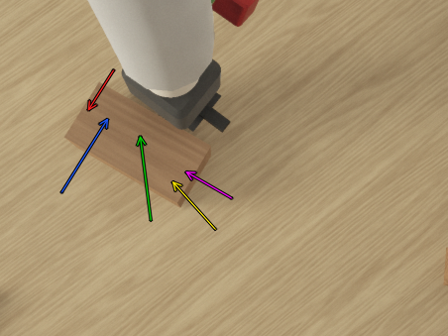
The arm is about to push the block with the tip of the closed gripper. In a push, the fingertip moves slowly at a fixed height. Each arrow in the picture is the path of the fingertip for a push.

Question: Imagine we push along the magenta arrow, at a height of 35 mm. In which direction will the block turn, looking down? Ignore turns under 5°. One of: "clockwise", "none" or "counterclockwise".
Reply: none
